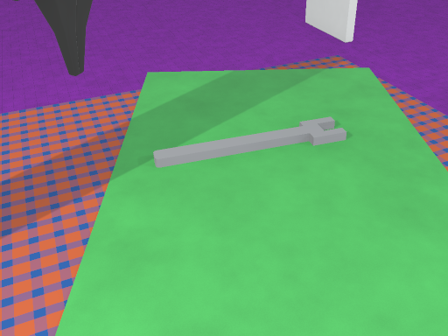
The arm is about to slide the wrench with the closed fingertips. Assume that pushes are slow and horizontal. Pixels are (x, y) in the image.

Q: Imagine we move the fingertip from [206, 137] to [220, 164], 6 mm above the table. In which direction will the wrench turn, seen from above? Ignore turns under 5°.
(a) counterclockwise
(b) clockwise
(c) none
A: a
